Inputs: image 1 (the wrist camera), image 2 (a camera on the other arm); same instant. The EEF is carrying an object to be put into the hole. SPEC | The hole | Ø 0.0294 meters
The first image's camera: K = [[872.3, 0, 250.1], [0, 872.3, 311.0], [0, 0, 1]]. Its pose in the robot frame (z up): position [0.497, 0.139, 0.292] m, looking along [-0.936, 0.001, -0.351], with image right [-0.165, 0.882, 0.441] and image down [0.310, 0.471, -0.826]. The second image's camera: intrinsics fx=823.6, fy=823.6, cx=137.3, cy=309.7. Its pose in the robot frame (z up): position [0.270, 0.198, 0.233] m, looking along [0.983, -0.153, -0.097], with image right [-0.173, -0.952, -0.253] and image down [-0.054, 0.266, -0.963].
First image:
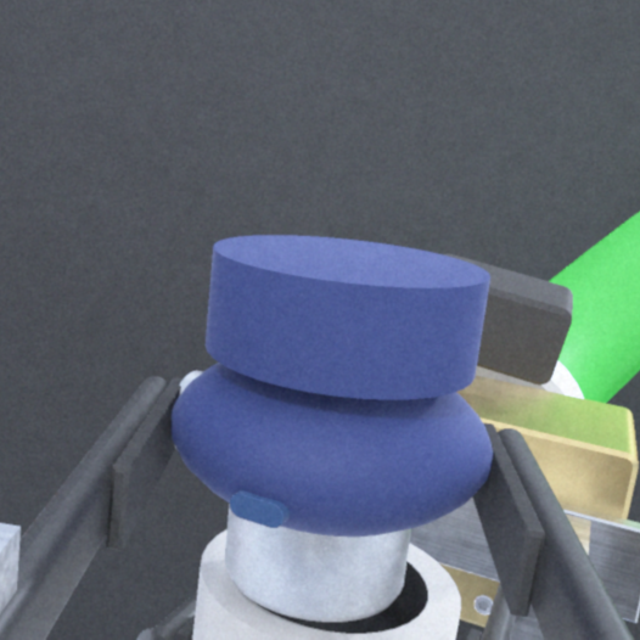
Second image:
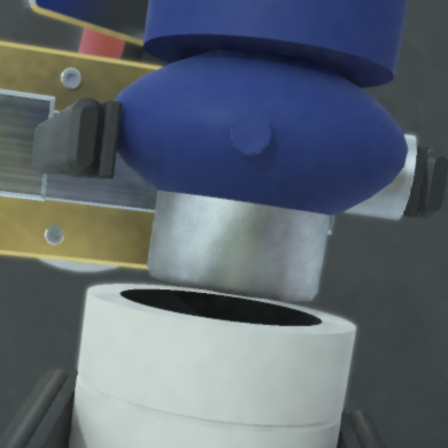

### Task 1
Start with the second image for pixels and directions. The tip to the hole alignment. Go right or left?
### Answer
left
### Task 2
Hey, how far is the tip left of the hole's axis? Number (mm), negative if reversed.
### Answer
-1.1
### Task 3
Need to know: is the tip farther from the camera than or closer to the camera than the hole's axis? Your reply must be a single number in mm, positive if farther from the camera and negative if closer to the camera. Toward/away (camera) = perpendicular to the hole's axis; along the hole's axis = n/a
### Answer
5.2
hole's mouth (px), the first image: (329, 575)
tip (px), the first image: (312, 572)
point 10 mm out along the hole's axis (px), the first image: (338, 514)
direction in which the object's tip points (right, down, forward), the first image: [-0.09, 0.97, 0.23]
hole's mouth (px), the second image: (220, 305)
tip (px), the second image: (230, 286)
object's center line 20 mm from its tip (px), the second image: (251, 152)
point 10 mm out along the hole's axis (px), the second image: (229, 237)
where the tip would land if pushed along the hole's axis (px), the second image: (227, 302)
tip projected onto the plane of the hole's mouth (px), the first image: (310, 588)
